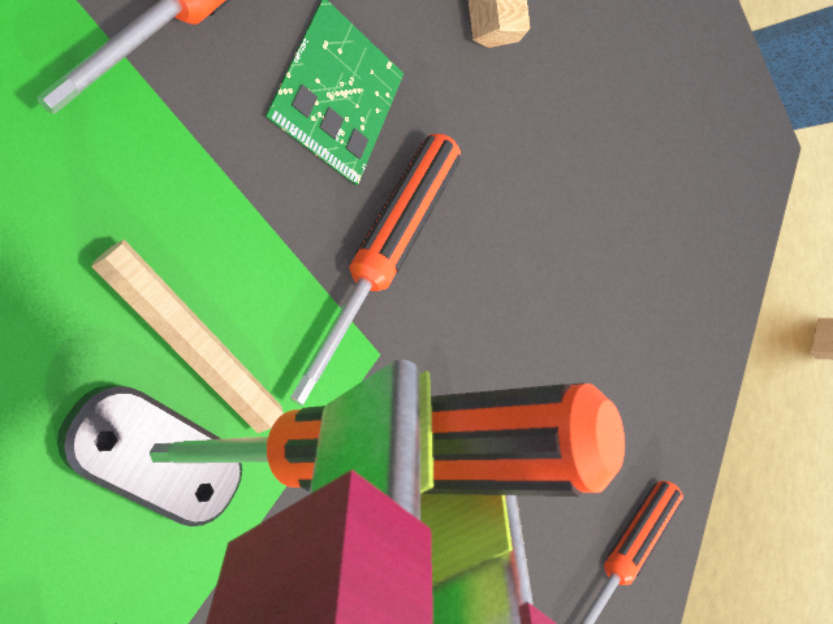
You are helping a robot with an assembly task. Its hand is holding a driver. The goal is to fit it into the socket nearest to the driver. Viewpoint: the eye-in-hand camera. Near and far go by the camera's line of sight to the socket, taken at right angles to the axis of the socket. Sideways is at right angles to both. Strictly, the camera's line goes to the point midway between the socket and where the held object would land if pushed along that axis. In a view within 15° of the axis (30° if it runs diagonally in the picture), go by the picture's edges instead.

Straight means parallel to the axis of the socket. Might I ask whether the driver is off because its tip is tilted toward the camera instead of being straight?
Yes
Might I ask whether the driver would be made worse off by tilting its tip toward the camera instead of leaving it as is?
Yes
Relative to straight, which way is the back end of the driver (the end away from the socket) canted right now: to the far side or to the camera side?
Far side
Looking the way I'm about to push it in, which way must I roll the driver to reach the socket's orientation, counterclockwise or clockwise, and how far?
Counterclockwise, 6°.
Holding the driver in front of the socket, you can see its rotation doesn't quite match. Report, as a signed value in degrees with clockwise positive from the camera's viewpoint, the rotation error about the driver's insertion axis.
+6 degrees
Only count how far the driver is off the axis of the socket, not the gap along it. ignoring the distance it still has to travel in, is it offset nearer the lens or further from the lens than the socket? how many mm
further from the lens, 8.6 mm
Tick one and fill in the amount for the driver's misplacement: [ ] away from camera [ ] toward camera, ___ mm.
Away from camera, 8.6 mm
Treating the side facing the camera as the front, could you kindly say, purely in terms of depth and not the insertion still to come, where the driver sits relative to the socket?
Behind it
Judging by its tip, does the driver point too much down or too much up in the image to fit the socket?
down
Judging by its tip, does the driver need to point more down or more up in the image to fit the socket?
up
